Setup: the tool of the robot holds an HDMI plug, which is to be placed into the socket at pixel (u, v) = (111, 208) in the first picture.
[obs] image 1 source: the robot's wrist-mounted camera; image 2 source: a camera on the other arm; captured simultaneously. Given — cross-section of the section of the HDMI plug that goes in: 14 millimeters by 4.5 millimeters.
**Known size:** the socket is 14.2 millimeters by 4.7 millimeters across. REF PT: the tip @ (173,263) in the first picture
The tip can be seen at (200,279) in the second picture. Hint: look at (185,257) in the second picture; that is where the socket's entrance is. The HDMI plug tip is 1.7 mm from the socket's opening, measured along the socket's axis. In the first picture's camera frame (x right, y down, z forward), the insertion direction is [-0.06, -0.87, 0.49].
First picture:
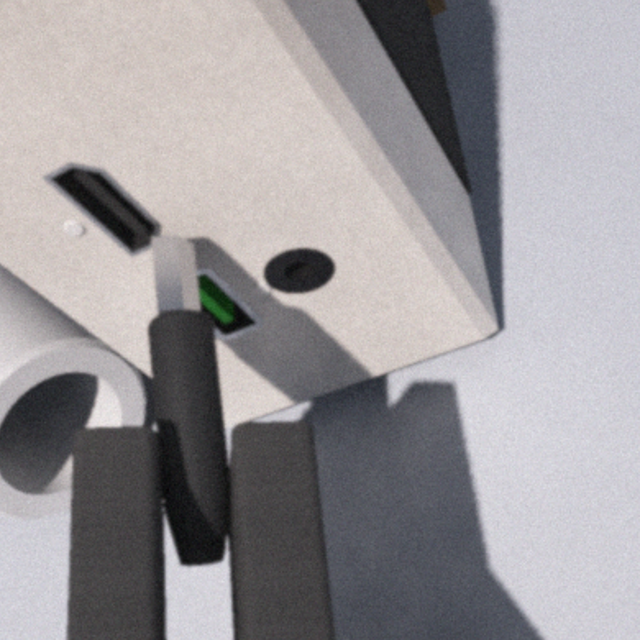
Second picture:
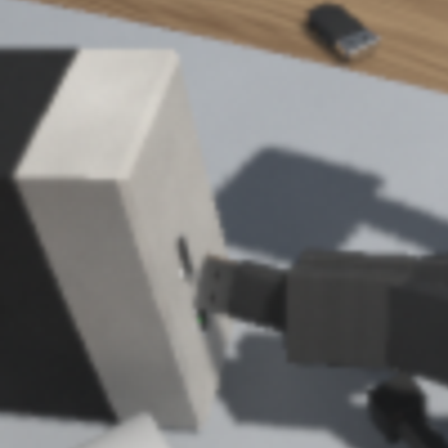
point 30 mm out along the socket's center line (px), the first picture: (108,455)
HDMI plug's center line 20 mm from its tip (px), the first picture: (189,431)
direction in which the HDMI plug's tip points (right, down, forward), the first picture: [-0.11, -0.95, 0.28]
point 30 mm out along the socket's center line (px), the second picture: (303,264)
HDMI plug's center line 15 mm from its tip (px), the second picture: (257,294)
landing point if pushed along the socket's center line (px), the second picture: (194,278)
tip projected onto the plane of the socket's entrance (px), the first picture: (172,251)
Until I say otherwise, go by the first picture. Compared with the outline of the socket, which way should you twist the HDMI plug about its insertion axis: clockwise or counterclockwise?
Twist it counterclockwise.
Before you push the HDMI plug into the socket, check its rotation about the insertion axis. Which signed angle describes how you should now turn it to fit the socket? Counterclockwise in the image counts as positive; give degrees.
+33°
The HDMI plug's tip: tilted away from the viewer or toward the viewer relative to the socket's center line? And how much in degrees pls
toward, 13°
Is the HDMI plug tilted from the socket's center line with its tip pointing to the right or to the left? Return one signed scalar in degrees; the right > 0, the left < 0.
-4
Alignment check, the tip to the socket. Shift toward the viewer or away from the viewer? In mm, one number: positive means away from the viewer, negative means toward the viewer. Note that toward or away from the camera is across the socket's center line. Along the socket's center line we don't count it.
-6.9
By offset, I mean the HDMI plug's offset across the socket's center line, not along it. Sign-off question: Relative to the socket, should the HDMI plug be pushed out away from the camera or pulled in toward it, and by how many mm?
In toward the camera, 6.9 mm
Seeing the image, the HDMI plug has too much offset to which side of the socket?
The right
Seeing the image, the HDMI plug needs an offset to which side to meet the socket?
The left
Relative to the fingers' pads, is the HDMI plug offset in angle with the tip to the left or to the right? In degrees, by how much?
left, 4°
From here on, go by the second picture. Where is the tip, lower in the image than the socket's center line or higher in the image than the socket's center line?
lower
